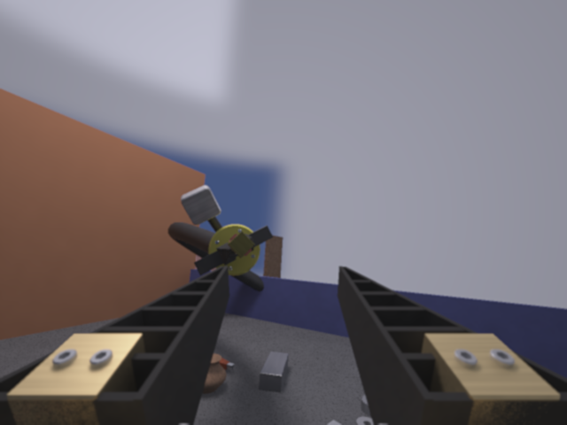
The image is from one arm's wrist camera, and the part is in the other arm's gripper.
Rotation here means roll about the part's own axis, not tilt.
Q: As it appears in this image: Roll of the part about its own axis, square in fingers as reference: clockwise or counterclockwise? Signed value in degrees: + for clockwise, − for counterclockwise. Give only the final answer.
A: -16
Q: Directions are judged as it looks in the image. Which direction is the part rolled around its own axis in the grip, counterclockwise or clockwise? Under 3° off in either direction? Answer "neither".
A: Counterclockwise
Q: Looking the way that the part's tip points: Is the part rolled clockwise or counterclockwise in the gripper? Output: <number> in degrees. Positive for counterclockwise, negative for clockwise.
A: -16
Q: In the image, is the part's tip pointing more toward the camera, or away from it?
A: Toward
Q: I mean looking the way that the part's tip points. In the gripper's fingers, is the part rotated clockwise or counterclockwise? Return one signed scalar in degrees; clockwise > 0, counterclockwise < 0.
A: 16
